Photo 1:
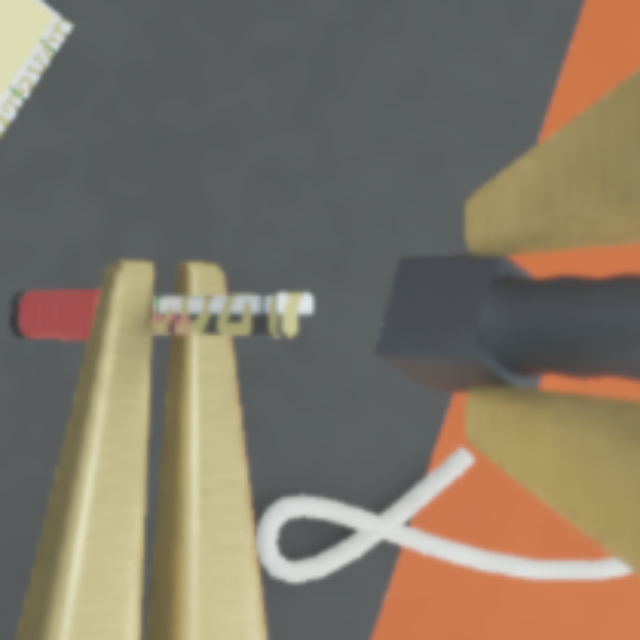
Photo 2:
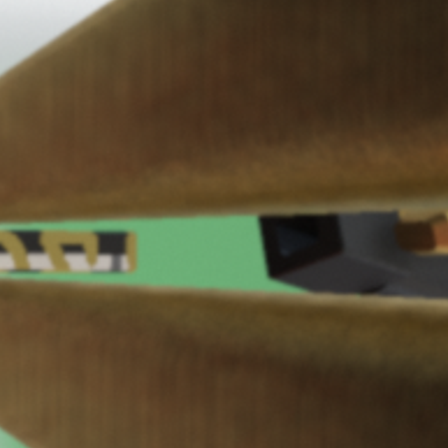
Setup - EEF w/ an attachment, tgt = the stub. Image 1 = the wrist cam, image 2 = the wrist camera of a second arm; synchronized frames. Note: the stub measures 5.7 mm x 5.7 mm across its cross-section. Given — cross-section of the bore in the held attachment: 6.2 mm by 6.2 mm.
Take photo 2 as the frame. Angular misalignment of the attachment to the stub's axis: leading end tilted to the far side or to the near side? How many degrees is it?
0°

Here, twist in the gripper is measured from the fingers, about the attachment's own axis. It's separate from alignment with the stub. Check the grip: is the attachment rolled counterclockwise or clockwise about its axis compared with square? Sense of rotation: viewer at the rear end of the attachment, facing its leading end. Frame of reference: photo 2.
clockwise

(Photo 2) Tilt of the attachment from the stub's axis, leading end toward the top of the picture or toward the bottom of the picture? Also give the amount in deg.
up, 14°

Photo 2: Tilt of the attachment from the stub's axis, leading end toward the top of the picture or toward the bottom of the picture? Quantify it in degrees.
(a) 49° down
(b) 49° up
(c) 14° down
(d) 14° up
d

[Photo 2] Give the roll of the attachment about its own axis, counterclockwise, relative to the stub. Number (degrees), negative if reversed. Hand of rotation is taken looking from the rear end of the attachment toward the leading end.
-22

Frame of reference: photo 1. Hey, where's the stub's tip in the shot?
(294, 315)

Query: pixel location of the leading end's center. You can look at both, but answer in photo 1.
(417, 324)

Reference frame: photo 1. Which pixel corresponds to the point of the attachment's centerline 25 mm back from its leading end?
(624, 328)

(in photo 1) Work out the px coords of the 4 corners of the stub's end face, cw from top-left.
(276, 293), (312, 294), (312, 336), (276, 336)

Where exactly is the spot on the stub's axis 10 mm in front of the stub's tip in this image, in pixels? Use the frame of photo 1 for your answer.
(338, 315)

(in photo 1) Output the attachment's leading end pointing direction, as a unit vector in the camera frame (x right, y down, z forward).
[-0.64, 0.01, 0.76]

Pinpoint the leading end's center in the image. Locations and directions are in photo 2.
(297, 230)

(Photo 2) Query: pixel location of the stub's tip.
(121, 251)

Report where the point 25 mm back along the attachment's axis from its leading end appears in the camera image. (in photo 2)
(422, 271)

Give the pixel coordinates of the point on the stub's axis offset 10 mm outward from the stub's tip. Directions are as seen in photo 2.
(179, 252)

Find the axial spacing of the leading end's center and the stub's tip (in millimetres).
30 mm

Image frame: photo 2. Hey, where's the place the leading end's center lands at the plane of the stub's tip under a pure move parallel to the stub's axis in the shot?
(127, 227)

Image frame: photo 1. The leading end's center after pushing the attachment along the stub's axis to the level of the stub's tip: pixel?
(272, 323)
